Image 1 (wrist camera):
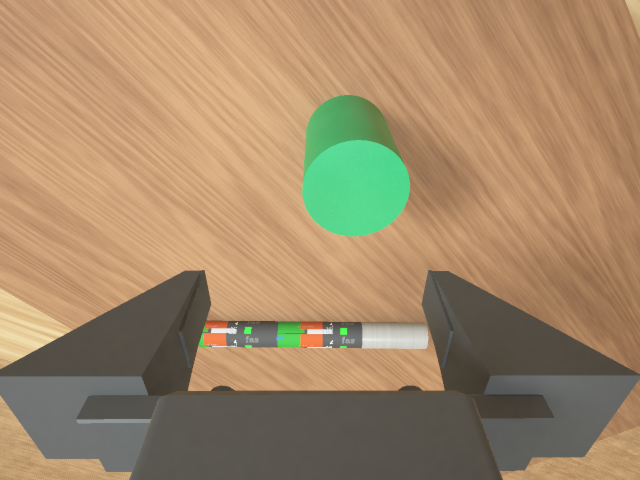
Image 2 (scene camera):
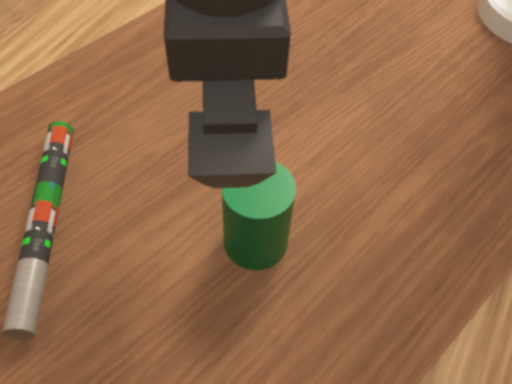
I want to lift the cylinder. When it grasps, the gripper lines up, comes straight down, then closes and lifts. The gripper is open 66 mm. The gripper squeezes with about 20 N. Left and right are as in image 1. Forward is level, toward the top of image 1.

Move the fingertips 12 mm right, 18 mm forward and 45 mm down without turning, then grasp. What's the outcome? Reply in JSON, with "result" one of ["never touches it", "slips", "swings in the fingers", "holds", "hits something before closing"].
{"result": "holds"}

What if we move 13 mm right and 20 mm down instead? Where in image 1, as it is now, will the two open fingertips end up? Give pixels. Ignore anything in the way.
[257, 248] and [447, 248]

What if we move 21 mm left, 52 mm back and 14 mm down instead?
[184, 363] and [347, 363]

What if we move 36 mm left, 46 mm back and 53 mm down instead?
[172, 288] and [311, 288]

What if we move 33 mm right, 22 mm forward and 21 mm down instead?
[317, 188] and [525, 189]
